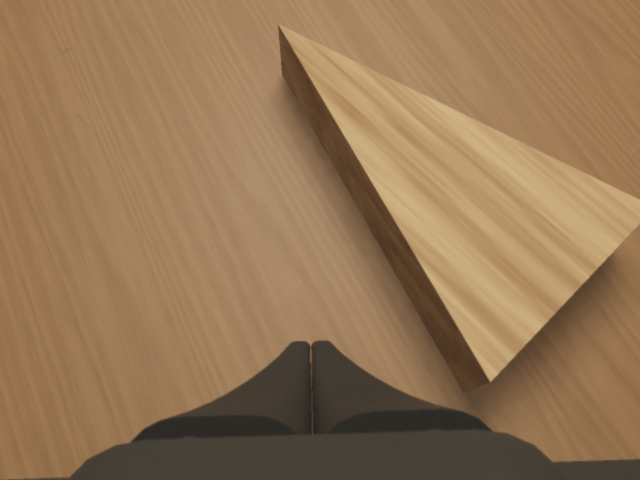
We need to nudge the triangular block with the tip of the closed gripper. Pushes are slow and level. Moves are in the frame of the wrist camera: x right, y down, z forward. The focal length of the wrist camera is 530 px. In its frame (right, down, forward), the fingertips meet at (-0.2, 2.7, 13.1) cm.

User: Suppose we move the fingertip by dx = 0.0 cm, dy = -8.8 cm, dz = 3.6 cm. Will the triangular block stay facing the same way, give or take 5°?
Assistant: No.

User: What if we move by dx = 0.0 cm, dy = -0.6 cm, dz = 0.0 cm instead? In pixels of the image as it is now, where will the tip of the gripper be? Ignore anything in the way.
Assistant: (310, 325)

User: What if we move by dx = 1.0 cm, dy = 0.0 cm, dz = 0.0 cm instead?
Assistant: (349, 350)
